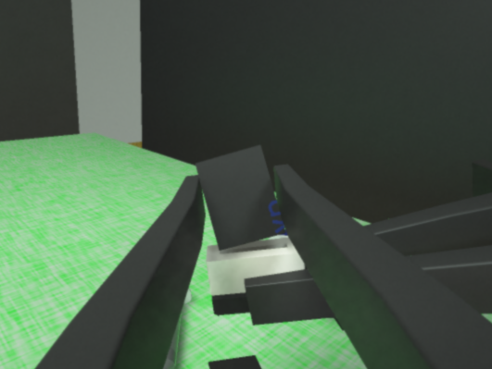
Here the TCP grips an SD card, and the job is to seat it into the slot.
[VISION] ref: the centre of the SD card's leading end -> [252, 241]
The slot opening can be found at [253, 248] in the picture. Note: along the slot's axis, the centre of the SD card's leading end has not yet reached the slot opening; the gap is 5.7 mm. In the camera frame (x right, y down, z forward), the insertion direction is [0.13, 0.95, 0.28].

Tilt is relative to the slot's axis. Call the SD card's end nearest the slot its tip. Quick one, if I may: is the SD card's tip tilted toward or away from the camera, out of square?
Toward
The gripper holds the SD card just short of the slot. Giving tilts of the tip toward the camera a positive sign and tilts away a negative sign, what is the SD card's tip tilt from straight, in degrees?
+19.0°
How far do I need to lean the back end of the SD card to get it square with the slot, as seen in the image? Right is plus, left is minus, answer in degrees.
9.6°
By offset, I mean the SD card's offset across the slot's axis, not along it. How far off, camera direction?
5.6 mm too close to the camera.
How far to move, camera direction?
5.6 mm away from the camera.
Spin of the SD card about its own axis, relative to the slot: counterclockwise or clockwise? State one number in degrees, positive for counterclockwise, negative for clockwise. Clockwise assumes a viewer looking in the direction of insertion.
0.0
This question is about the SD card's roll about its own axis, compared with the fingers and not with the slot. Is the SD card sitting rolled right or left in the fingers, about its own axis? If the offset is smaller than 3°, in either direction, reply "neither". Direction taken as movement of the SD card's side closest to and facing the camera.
neither
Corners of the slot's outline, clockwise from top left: [219, 250], [286, 243], [287, 247], [219, 254]
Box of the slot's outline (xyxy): [219, 243, 287, 254]
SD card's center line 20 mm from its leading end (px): [236, 186]
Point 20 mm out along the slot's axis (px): [247, 198]
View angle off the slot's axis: 62.4°
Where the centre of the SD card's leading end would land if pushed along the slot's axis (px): [253, 256]
